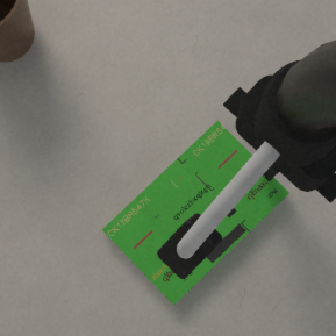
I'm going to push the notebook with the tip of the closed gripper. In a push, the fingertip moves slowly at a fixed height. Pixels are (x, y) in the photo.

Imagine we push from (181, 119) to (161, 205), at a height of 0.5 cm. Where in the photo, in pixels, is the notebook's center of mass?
(195, 212)

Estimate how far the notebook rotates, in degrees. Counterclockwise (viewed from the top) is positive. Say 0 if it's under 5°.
13
